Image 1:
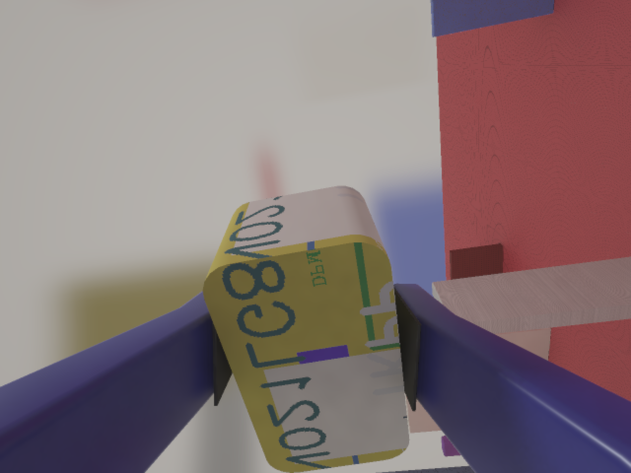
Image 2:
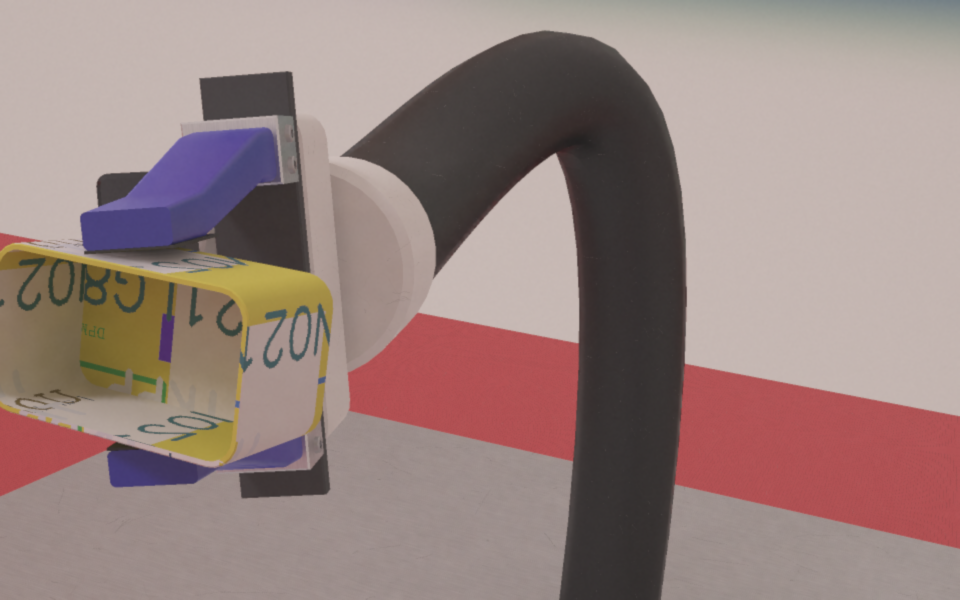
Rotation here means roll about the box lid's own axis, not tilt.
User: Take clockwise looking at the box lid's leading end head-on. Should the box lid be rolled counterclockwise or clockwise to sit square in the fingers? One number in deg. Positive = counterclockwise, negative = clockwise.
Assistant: 11
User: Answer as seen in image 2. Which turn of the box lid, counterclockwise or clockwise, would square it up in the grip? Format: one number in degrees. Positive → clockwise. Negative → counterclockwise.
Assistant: -11
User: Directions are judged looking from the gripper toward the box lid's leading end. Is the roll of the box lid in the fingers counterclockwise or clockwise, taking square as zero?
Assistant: Counterclockwise
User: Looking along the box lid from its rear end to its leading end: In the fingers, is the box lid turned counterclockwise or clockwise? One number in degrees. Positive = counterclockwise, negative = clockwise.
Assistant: 11
